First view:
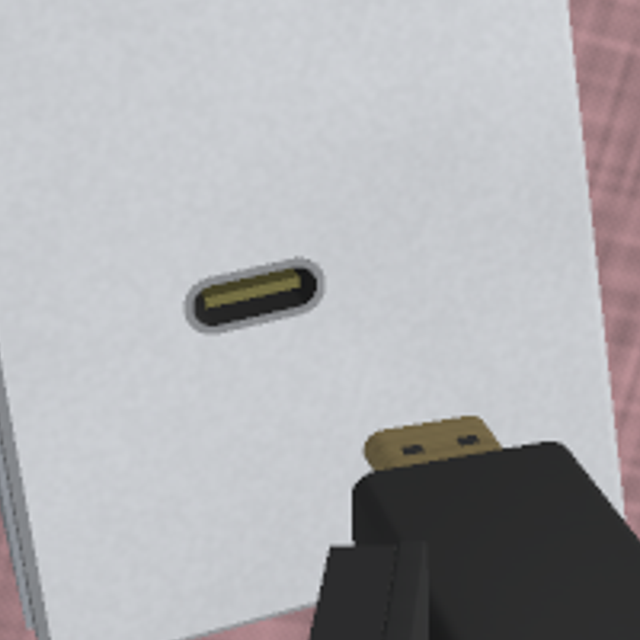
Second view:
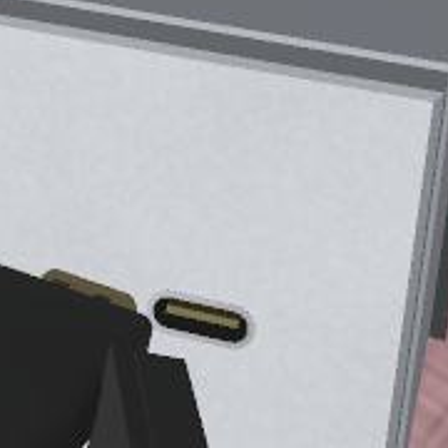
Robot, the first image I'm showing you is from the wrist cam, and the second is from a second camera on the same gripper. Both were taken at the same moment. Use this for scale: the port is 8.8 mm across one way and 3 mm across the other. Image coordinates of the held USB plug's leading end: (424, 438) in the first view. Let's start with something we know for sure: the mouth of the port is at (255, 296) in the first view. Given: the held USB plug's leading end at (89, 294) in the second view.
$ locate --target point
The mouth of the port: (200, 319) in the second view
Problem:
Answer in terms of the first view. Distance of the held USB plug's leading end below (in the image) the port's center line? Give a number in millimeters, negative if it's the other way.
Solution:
5
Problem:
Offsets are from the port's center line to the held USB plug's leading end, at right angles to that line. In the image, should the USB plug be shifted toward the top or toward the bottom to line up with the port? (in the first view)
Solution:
Toward the top
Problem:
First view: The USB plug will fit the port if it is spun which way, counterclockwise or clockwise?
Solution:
counterclockwise
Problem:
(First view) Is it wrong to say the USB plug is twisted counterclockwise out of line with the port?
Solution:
Yes
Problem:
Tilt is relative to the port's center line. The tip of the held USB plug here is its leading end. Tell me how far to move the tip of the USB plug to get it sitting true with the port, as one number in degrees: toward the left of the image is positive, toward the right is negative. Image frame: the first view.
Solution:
-2°
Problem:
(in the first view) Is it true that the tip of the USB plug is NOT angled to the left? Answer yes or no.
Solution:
no
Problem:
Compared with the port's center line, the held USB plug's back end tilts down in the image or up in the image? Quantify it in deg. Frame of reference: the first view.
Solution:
Down, 5°
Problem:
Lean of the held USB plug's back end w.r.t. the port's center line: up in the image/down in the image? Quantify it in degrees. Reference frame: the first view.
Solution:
Down, 5°
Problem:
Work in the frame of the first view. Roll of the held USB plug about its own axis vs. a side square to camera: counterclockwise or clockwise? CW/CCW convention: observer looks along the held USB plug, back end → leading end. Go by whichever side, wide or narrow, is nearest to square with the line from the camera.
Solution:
Clockwise
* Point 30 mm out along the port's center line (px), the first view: (363, 473)
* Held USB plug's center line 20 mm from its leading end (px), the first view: (534, 604)
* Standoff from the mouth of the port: 15 mm
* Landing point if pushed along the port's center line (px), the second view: (131, 237)
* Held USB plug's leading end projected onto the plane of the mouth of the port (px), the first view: (366, 356)
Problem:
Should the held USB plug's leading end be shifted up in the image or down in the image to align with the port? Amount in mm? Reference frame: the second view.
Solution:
Down, 7 mm
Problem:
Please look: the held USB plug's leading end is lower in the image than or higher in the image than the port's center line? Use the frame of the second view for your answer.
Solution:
Higher
